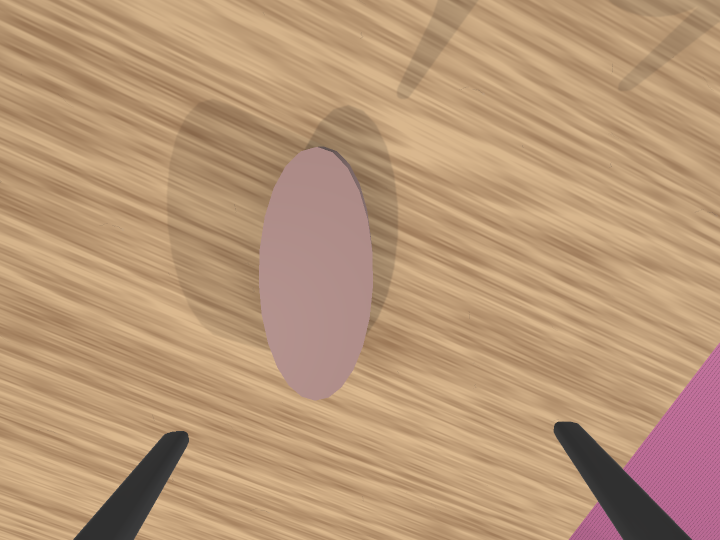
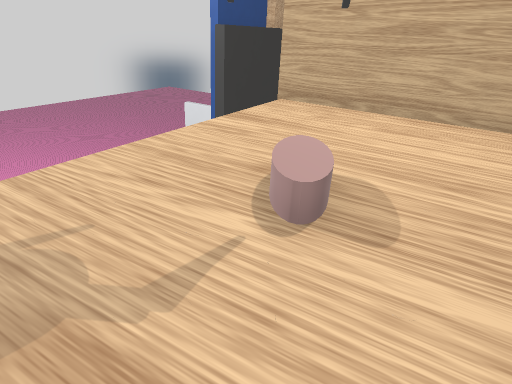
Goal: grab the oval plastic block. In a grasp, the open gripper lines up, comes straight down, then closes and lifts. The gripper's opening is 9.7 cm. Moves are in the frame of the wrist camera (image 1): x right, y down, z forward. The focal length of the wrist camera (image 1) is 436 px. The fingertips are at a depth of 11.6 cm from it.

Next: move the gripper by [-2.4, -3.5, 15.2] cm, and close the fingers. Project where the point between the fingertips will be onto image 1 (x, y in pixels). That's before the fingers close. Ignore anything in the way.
[325, 282]

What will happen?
It's held firmly, and lifts cleanly.

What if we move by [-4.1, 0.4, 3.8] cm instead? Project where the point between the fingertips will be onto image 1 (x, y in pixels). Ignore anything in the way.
[250, 404]

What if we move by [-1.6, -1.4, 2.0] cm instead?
[316, 365]
